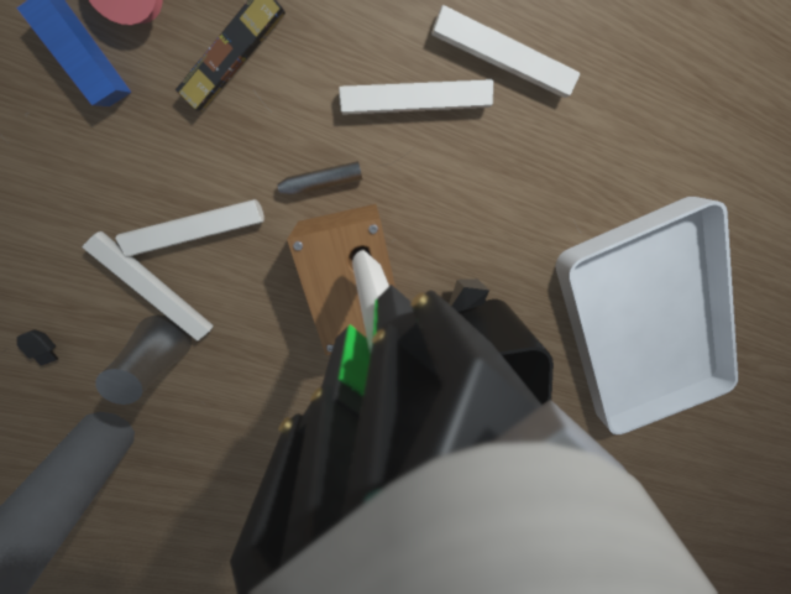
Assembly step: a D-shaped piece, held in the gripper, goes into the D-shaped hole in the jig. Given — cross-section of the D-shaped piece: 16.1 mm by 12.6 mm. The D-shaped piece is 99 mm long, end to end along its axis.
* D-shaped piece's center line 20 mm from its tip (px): (369, 274)
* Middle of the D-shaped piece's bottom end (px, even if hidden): (366, 263)
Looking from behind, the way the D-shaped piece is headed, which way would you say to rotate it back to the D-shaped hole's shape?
Clockwise.
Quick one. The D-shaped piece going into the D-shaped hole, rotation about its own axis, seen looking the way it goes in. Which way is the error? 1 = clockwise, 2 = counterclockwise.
2
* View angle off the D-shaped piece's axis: 18°
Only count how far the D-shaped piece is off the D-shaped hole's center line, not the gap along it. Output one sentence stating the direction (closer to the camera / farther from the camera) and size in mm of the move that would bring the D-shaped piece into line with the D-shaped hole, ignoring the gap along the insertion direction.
Move it 6 mm farther from the camera.
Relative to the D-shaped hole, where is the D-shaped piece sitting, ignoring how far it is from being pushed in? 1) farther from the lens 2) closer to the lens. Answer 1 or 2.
2
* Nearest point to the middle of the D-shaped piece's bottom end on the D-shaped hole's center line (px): (362, 273)
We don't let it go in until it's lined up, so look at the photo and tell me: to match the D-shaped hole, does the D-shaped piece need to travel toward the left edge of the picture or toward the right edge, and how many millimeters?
Toward the left edge, 2 mm
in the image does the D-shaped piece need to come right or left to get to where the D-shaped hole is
left
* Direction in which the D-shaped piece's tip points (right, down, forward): [-0.16, -0.38, 0.91]
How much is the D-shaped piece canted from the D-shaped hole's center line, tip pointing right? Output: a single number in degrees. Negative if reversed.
-4
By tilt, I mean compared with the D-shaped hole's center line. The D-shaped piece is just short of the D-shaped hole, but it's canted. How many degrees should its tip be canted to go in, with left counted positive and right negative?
-4°
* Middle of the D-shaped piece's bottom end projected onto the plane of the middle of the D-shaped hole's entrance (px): (365, 251)
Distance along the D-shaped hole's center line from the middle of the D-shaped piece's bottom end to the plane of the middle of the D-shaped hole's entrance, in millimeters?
Hard to tell at this size: probably 13 to 39 mm. A closer look would settle it.
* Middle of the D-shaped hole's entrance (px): (362, 260)
